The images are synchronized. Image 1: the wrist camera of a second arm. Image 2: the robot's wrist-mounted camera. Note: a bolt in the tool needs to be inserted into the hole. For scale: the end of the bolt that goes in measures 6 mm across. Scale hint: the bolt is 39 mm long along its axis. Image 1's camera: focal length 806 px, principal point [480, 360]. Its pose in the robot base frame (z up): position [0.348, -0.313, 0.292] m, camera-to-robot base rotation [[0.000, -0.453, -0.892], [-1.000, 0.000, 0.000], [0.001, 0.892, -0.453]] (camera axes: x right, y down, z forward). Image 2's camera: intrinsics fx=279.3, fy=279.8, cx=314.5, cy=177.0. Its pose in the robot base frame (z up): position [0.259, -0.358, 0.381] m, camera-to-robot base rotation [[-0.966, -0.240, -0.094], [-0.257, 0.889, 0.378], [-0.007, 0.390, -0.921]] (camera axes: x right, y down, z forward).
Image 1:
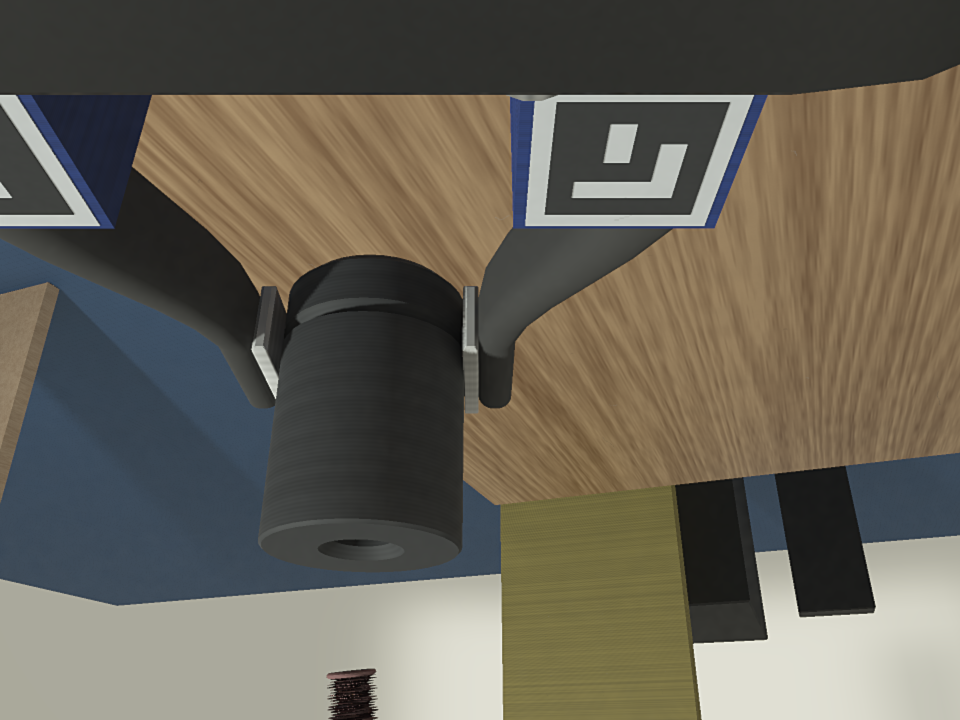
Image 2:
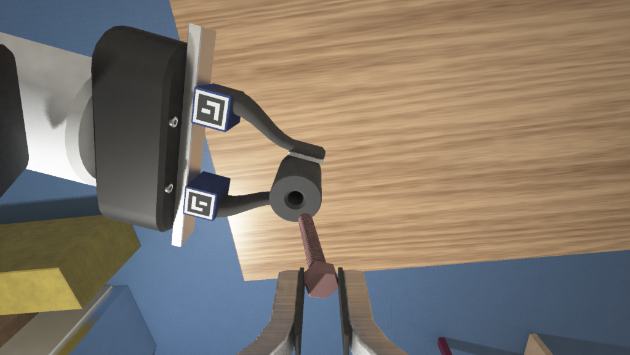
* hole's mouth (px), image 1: [361, 550]
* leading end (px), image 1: [351, 670]
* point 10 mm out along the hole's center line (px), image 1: [355, 639]
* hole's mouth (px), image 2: [295, 199]
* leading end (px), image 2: [305, 219]
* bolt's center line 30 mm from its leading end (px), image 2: [317, 264]
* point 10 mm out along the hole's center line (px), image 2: [293, 210]
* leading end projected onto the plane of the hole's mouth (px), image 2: [306, 204]
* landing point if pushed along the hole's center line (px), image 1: [358, 561]
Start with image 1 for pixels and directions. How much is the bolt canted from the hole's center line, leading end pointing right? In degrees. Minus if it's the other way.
-7
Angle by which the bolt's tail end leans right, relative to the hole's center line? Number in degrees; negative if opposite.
7
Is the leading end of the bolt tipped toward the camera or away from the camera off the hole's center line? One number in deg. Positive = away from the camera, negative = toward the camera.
-8
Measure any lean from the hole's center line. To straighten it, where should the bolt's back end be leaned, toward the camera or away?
It should be leaned toward the camera.
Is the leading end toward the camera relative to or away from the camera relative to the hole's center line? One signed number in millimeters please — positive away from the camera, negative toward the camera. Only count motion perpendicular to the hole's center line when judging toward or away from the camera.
5.5
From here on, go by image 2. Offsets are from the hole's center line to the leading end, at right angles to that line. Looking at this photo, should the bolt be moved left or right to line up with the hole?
It should be moved left.
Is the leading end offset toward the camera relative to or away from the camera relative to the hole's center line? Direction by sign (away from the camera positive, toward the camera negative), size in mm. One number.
1.7
